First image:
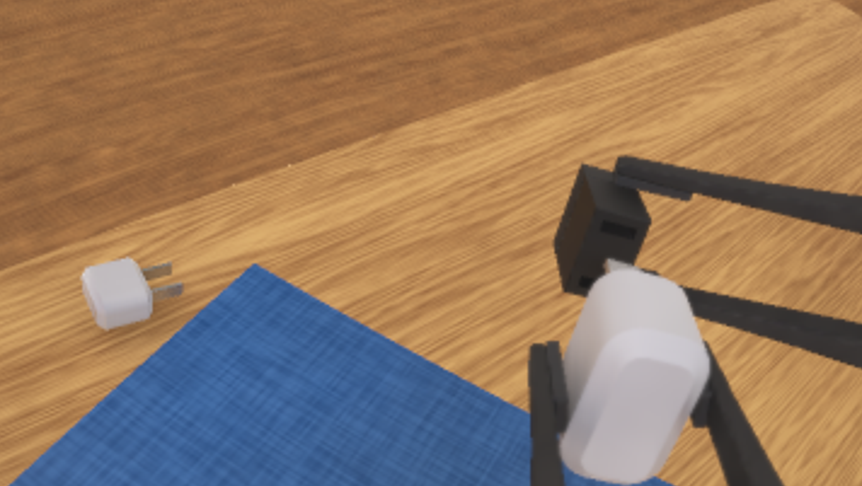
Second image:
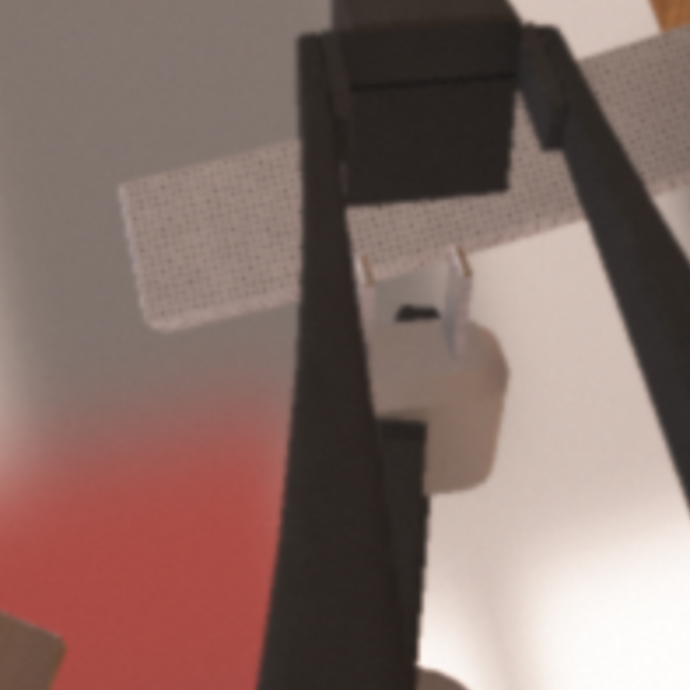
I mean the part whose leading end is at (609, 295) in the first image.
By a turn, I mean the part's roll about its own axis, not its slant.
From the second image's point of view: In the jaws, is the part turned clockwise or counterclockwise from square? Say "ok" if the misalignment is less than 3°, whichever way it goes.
counterclockwise

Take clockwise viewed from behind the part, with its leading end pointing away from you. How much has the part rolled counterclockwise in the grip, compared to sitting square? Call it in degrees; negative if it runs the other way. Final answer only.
-17

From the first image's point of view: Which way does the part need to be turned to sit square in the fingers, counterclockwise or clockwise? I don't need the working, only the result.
counterclockwise

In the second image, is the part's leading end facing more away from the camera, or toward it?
toward

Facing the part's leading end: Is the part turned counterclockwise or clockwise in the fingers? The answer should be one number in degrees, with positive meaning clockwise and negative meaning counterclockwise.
-17
